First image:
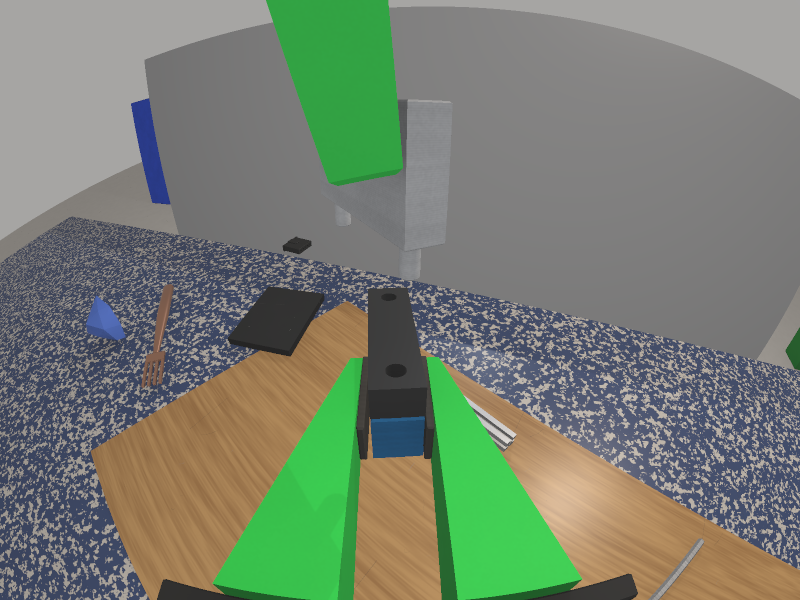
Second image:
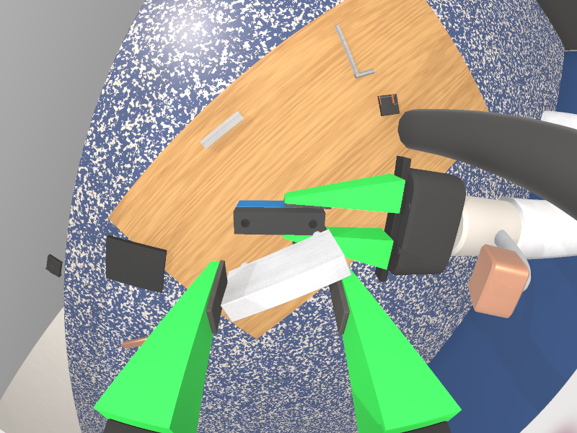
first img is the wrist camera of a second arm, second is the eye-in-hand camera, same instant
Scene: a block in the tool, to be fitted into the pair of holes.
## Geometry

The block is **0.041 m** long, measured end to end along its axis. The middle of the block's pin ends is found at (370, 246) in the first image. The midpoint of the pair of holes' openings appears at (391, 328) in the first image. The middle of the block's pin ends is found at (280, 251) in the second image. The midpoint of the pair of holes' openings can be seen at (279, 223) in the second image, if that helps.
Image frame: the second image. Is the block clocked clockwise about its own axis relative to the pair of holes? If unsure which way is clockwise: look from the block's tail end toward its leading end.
No

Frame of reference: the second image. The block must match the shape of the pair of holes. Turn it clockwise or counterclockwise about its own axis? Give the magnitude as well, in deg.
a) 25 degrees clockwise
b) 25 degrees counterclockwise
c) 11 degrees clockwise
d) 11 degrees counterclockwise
a

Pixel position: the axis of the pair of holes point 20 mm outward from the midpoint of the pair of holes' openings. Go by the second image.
(279, 235)

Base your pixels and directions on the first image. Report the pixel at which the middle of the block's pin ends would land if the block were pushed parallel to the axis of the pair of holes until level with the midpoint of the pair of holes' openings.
(374, 330)

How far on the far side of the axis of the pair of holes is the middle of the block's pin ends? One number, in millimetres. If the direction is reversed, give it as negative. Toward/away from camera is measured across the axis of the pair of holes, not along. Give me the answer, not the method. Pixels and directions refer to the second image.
6

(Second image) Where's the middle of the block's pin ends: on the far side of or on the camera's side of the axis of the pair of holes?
Far side

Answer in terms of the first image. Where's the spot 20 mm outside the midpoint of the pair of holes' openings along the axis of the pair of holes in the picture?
(390, 271)

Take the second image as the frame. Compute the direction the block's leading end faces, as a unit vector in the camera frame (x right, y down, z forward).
[-0.06, -0.31, 0.95]

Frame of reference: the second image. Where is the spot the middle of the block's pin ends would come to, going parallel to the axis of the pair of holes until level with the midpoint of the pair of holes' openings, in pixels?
(280, 232)

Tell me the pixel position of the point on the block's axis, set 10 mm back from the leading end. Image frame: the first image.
(370, 213)

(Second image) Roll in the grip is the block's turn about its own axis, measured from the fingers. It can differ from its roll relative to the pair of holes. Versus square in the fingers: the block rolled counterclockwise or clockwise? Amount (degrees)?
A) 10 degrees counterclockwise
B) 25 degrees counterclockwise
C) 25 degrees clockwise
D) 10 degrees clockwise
B

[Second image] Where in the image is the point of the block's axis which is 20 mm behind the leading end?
(282, 268)
